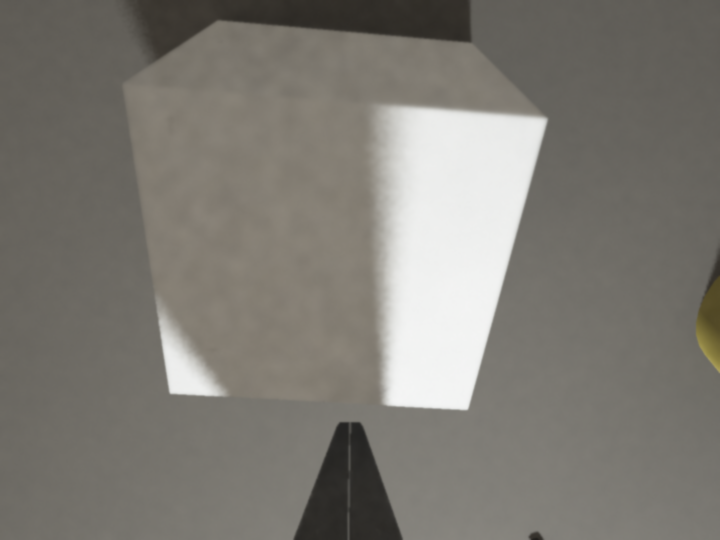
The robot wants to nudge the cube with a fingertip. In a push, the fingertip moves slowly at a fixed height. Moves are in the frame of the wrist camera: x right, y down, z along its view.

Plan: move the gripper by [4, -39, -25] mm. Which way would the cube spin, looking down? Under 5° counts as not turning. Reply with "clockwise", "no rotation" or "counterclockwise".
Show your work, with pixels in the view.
The push goes from [349, 428] to [370, 264].
In the view, it goes mostly up.
The center of mass is at [334, 202]. Projected to the push's height, it's at [332, 221].
The push's line passes right of the center of mass.
Pushing up, right of the center of mass, turns it counterclockwise.
Answer: counterclockwise
